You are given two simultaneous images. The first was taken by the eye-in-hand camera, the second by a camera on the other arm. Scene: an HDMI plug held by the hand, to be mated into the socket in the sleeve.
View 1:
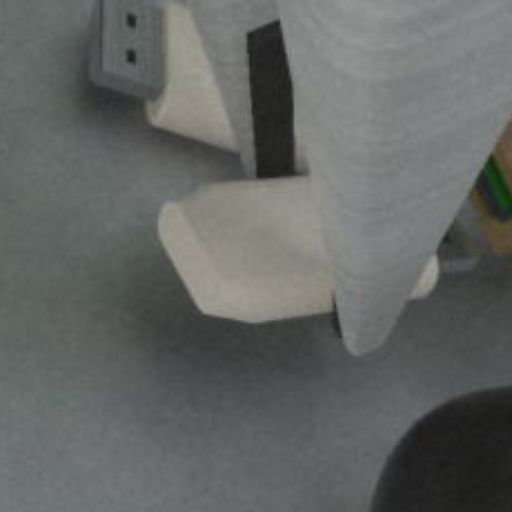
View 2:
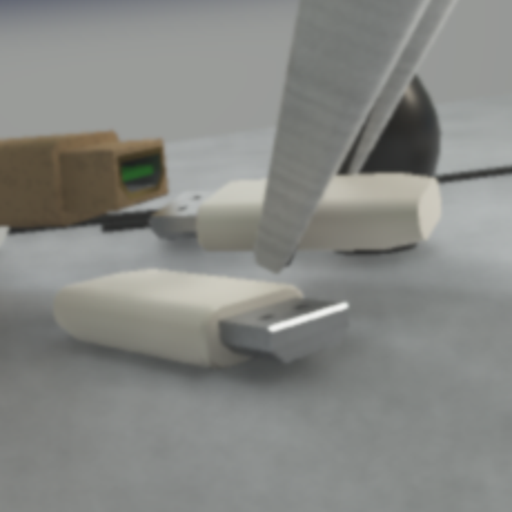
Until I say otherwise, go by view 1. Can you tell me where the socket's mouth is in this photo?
[485, 174]

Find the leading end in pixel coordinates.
[448, 227]

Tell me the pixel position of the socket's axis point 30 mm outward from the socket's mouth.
[312, 190]

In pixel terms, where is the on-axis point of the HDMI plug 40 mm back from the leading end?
[211, 255]

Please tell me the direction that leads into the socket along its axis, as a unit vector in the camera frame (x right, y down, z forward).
[0.77, -0.22, 0.59]

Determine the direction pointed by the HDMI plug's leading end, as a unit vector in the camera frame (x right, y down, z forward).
[0.77, -0.22, 0.59]

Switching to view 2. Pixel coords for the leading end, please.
[168, 217]

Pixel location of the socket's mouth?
[142, 172]

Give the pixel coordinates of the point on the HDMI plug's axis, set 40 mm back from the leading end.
[407, 209]

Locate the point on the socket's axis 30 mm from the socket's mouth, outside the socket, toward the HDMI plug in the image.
[315, 163]

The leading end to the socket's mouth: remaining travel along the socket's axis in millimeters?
2.5 mm

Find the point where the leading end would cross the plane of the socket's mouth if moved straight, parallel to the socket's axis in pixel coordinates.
[155, 217]

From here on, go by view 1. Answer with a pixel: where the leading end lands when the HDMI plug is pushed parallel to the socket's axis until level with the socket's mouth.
[462, 226]

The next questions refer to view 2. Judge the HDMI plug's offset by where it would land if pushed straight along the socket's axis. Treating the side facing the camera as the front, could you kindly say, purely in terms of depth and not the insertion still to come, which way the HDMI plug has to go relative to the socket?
Toward the front

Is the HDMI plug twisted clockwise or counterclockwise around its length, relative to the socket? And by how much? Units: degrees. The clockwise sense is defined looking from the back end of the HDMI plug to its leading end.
Counterclockwise, 9°

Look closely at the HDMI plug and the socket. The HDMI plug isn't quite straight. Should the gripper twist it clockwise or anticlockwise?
clockwise

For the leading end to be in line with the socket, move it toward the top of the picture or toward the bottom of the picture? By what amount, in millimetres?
Up, 7.4 mm

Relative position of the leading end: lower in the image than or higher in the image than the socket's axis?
Lower

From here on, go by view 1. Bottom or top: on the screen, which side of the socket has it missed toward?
bottom

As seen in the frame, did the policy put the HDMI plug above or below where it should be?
Below
